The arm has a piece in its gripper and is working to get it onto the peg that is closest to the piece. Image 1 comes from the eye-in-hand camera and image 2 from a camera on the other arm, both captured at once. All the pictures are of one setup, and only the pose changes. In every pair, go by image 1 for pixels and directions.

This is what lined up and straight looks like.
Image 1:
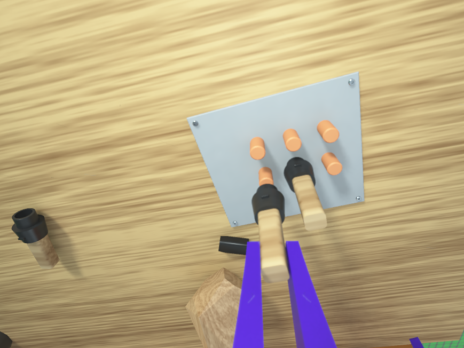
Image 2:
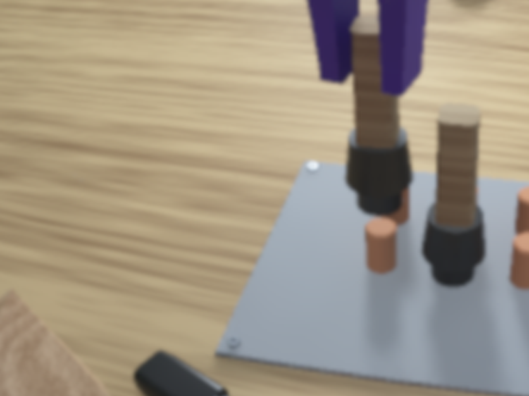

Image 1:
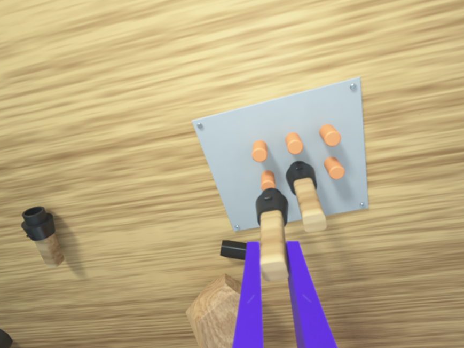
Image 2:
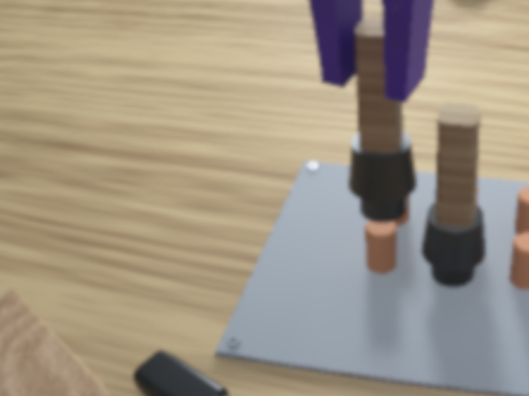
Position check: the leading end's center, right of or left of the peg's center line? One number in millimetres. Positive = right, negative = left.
+2
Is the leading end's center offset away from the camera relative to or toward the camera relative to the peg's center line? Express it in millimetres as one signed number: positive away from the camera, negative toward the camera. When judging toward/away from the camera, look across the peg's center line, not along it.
+2
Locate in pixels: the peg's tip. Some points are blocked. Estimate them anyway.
[268, 187]
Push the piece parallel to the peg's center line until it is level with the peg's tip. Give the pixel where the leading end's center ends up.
[271, 189]

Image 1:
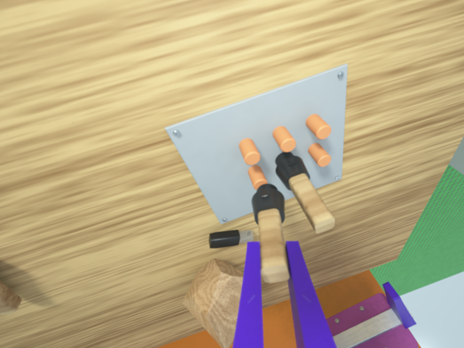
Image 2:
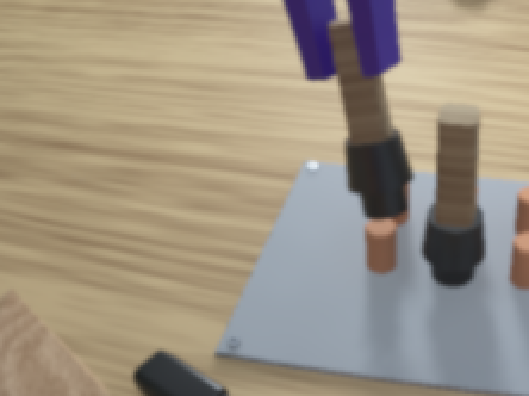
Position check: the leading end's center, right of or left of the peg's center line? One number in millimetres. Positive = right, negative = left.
+2
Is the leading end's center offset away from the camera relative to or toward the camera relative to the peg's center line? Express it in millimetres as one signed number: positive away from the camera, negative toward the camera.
+1
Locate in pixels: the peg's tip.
[260, 185]
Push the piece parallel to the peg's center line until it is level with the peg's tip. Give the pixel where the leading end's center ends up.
[264, 185]

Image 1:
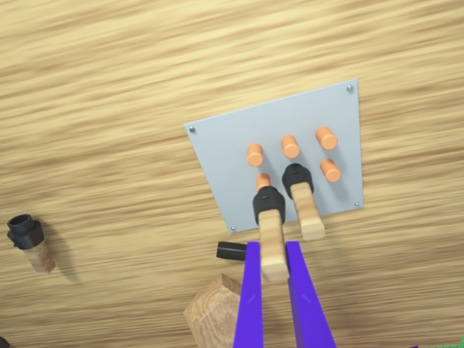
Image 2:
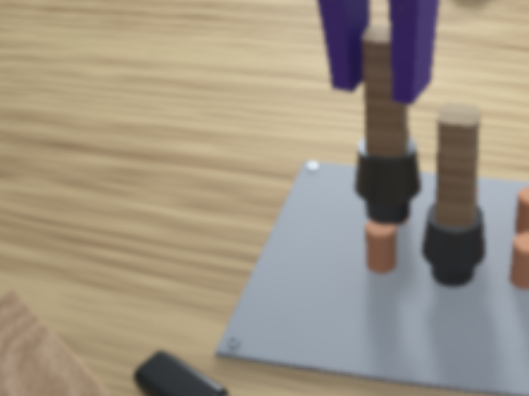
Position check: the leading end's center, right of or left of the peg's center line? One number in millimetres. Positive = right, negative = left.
+3
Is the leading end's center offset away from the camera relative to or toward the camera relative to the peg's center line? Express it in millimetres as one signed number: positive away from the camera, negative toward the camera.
-1
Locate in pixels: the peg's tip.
[264, 191]
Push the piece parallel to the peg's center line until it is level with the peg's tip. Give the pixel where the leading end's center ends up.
[267, 189]
